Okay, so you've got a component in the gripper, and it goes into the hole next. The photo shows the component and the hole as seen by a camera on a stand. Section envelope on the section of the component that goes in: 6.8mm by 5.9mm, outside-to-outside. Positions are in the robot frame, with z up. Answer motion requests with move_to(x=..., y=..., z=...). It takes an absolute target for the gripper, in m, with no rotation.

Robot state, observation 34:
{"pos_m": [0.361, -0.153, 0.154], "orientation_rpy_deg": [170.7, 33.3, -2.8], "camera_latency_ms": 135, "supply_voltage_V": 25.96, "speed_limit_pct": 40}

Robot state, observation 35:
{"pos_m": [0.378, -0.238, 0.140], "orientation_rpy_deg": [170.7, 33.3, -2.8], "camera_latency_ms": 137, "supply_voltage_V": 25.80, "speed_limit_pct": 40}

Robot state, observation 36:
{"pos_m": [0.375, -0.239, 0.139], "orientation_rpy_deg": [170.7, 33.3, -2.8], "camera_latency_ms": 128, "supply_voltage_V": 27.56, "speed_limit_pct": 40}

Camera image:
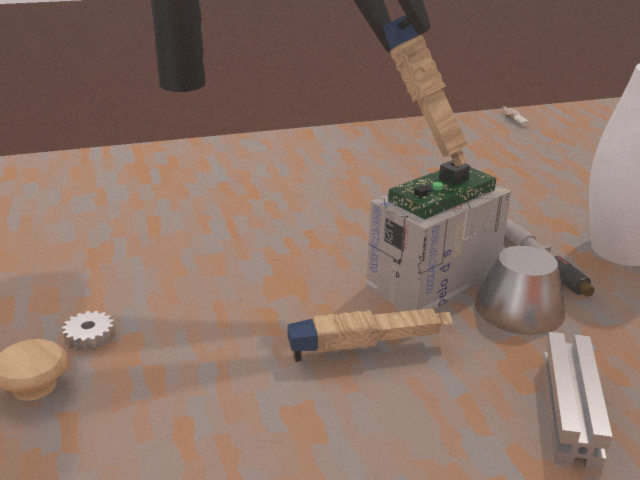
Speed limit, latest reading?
40%

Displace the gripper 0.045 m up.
move_to(x=0.375, y=-0.239, z=0.184)

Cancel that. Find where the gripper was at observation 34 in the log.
[0.361, -0.153, 0.154]
